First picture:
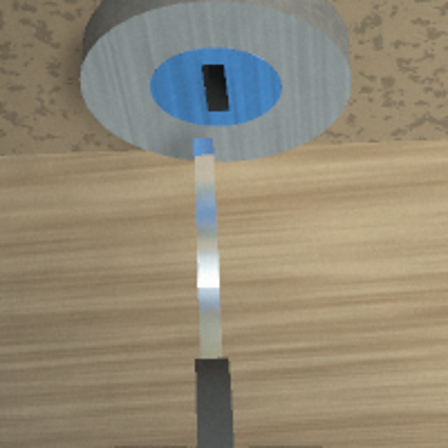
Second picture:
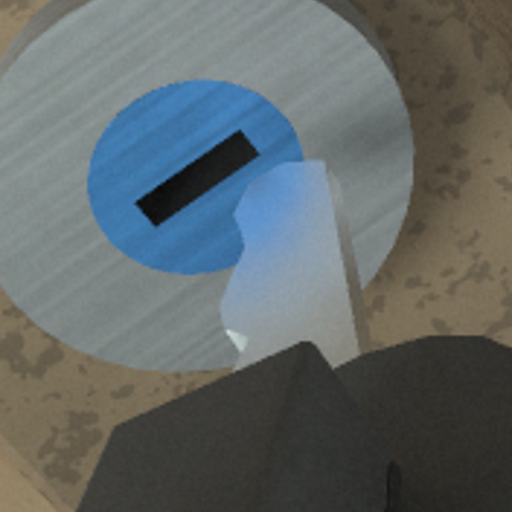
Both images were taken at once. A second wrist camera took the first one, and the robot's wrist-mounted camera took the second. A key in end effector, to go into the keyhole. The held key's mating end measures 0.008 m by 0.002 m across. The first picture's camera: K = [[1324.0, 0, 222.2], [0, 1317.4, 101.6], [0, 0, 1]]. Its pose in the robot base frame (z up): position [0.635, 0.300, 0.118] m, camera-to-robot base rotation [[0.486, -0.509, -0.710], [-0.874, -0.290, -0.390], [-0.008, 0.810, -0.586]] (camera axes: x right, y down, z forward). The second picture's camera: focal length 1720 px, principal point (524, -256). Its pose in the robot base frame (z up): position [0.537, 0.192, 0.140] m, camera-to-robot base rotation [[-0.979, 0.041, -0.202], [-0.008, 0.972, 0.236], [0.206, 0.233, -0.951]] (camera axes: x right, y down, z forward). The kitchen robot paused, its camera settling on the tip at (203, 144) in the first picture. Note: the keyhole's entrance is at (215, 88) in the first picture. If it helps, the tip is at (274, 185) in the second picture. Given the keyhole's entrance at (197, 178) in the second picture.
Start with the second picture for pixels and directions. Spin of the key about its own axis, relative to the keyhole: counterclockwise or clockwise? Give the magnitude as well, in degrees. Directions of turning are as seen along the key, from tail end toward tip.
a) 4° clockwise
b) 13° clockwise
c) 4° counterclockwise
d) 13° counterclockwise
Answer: a
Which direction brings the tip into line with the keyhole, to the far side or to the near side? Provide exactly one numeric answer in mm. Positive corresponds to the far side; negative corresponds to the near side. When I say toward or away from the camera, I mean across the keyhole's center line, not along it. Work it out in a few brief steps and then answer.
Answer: The second picture: tip at (274, 185), keyhole at (197, 178)
The first picture: tip at (203, 144), keyhole at (215, 88)
Let g be the gap along the axis, d the offset away from the second picture's camera, and s the offset to the right in the second picture
s ≈ 4.8 mm
In the second picture it looks 0.9 mm out along the axis: 0.46 g + 0.89 d - 0.04 s = 0.9
In the first picture it looks 6.1 mm out along the axis: 0.8 g - 0.25 d + 0.54 s = 6.1
Solving: g = 4.1 mm, d = -0.9 mm
Answer: 0.9
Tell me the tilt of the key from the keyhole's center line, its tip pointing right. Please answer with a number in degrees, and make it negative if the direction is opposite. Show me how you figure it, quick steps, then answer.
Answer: Tip at (274, 185)
10 mm back along its center line: (282, 260)
If it were straight, that would be at (285, 266)
The difference has a component of 2.4 px left
At about 17.48 px/mm, that's 2.4 / 17.48 = 0.1 mm
Its tail end leans asin(0.1 / 10) = 1° that way, so its tip points right
Answer: 1
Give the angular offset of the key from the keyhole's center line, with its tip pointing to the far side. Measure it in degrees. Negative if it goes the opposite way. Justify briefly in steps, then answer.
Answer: If it were straight, the key would be seen about 28° from end-on
It's seen about 25° from end-on
Its tail end leans 28 - 25 = 3° to the near side, so its tip points to the far side
Answer: 3
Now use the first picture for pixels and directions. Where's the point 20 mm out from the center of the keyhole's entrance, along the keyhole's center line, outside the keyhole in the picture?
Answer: (213, 253)
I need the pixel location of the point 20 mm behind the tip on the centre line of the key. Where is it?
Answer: (209, 313)
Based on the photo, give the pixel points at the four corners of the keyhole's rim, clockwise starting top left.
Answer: (201, 64), (224, 63), (229, 110), (207, 111)
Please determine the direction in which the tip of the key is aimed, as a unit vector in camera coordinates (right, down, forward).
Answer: [-0.04, -0.81, 0.58]
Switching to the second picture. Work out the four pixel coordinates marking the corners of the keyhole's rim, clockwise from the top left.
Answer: (133, 202), (239, 128), (260, 154), (155, 227)
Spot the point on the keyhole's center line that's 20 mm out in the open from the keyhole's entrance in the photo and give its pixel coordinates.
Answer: (206, 351)
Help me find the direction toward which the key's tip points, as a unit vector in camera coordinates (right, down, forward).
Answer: [-0.19, -0.19, 0.96]
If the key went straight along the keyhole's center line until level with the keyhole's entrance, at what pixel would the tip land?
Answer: (269, 155)
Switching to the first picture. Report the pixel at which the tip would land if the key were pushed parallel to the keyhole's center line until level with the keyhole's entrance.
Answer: (204, 113)
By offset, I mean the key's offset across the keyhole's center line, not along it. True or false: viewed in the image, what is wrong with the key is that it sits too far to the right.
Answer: False
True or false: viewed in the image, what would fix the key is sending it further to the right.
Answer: True
